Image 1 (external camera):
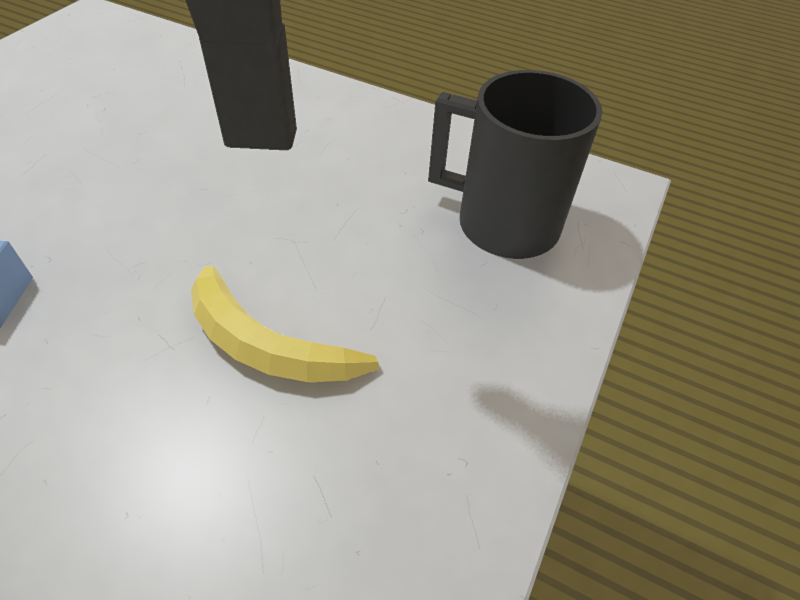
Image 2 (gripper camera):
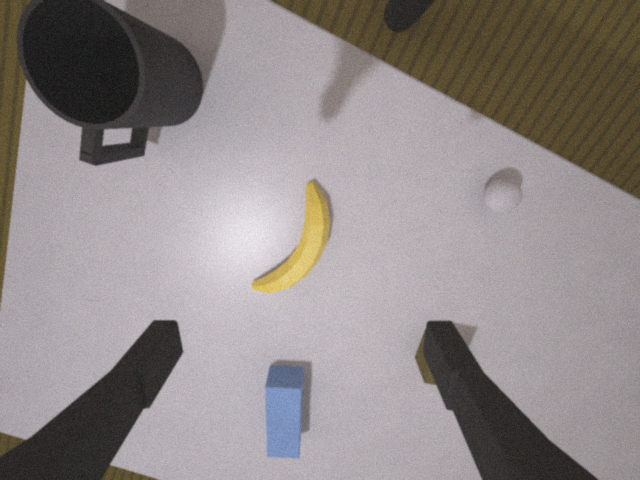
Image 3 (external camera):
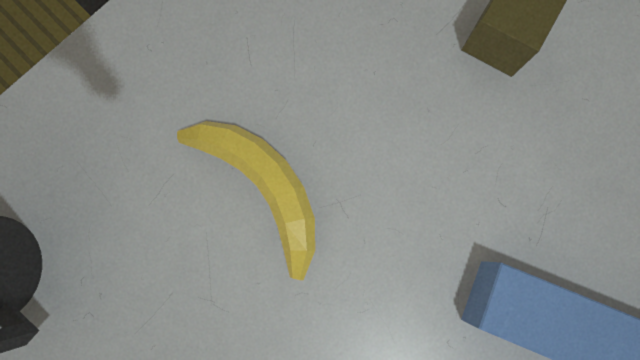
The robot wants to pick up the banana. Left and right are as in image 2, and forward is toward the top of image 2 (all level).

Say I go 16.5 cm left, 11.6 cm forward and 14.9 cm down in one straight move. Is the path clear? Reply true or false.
false
